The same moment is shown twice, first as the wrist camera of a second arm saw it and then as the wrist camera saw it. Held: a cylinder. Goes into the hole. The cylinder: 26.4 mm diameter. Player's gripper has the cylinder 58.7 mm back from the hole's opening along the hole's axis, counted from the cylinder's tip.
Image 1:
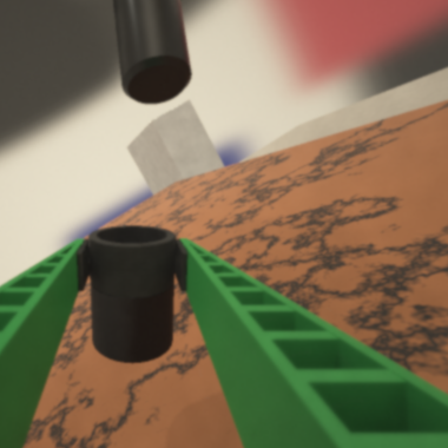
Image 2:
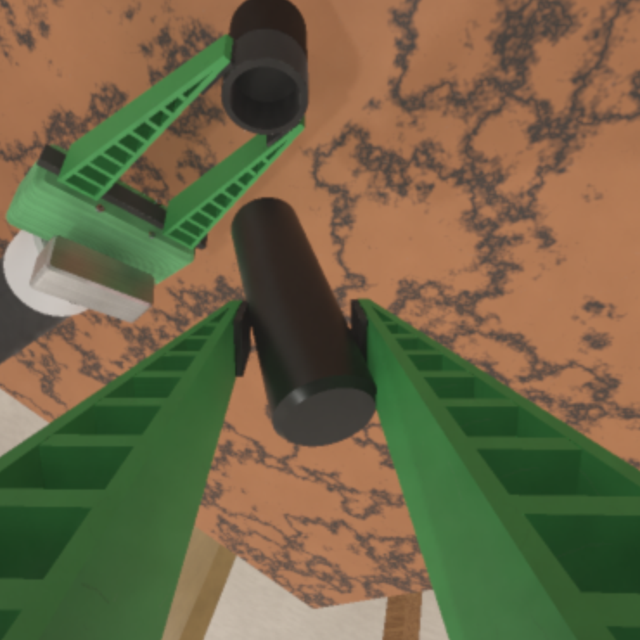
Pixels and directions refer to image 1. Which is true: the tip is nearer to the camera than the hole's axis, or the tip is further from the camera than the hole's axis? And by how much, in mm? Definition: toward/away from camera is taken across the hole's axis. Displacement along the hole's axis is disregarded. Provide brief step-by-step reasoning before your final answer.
Image 1: tip at [157, 86], hole at [132, 234]
Image 2: tip at [264, 225], hole at [265, 100]
Let g be the gap along the axis, d the offset away from image 1's camera, and s the offset to the right in image 1
s ≈ 10.0 mm
In image 1 it looks 55.1 mm out along the axis: 0.97 g + 0.24 d - 0.01 s = 55.1
In image 2 it looks 44.8 mm out along the axis: 0.59 g - 0.58 d + 0.56 s = 44.8
Solving: g = 58.8 mm, d = -7.7 mm
Final answer: Nearer, 7.7 mm

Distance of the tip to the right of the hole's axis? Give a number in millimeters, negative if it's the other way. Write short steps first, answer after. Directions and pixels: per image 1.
Tip at [157, 86], hole at [132, 234]
Gap along the axis ≈ 58.7 mm
Pushed straight in, it lands at [155, 238]
Its miss has a component of 23.3 px to the right
Scale that way ≈ 2.34 px/mm
Offset = 23.3 / 2.34 = 10.0 mm
Final answer: 10.0

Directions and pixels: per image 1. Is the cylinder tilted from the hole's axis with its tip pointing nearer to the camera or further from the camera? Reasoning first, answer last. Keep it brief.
If it were straight, the cylinder would be seen about 103° from end-on
It's seen about 125° from end-on
Its back end leans 125 - 103 = 22° further from the camera, so its tip points nearer to the camera
Final answer: Nearer

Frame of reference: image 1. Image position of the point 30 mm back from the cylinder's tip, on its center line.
[148, 19]

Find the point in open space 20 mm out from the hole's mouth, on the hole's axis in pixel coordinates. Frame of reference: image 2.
[263, 131]

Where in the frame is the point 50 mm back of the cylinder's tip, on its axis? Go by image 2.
[293, 311]

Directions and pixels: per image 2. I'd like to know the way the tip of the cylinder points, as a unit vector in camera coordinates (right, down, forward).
[-0.20, -0.61, 0.77]

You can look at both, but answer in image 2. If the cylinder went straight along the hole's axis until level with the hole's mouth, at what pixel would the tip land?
[268, 124]

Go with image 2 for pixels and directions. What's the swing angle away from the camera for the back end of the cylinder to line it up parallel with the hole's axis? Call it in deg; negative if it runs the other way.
21
